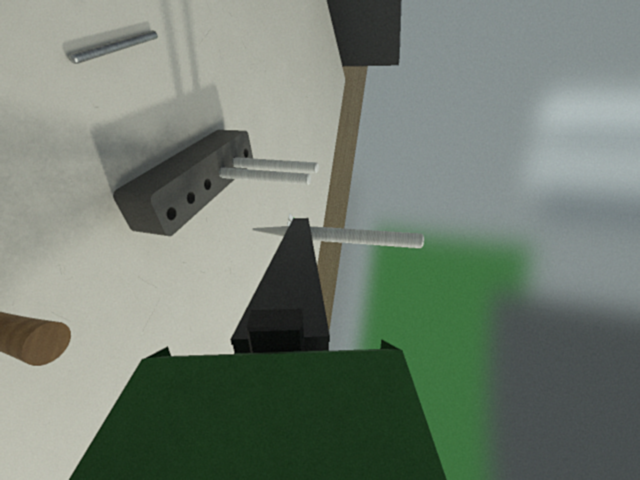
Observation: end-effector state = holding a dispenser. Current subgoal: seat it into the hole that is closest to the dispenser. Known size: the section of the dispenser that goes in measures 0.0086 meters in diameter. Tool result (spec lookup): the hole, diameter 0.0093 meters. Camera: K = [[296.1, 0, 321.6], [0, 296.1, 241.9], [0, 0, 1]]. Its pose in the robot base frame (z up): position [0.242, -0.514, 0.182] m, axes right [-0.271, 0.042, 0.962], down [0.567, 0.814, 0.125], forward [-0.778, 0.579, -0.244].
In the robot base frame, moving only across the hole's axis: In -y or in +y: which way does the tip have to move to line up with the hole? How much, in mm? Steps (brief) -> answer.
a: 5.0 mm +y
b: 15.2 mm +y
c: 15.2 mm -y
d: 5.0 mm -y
Move down in the image ≈ -3.7 mm, along [0.58, 0.82, 0.00]
Move away from the camera ≈ -3.4 mm, along [-0.82, 0.58, 0.00]
y: -3.7 × 0.82 + -3.4 × 0.58 = -5.0 mm
Answer: d
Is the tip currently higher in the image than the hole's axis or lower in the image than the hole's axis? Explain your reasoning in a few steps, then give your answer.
Tip at (252, 229), hole at (171, 213)
Gap along the axis ≈ 60.3 mm
Pushed straight in, it lands at (174, 219)
Its miss has a component of 5.3 px down in the image
Scale that way ≈ 1.44 px/mm
Offset = 5.3 / 1.44 = 3.7 mm
Answer: lower
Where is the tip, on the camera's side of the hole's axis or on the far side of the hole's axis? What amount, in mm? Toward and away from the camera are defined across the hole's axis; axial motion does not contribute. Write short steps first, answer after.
Tip at (252, 229), hole at (171, 213)
Gap along the axis ≈ 60.3 mm
Pushed straight in, it lands at (174, 219)
Its miss has a component of 3.6 px away from the camera
Scale that way ≈ 1.07 px/mm
Offset = 3.6 / 1.07 = 3.4 mm
Answer: far side, 3.4 mm
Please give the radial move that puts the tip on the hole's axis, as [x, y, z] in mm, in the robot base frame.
[0.6, -5.0, 0.0]
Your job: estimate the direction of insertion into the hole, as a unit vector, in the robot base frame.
[0.00, 0.00, -1.00]
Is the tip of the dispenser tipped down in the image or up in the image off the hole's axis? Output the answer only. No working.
down
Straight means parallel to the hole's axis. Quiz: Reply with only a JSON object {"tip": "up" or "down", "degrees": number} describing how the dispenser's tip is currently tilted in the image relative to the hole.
{"tip": "down", "degrees": 3}
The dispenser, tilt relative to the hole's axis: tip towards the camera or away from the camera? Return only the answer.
towards
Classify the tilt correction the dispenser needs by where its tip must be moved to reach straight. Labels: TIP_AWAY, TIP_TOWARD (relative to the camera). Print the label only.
TIP_AWAY
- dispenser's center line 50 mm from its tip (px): (329, 234)
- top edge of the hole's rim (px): (172, 207)
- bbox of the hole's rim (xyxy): [166, 207, 176, 220]
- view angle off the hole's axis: 49°
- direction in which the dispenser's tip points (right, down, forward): [-0.99, -0.07, 0.14]
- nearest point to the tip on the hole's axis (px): (250, 223)
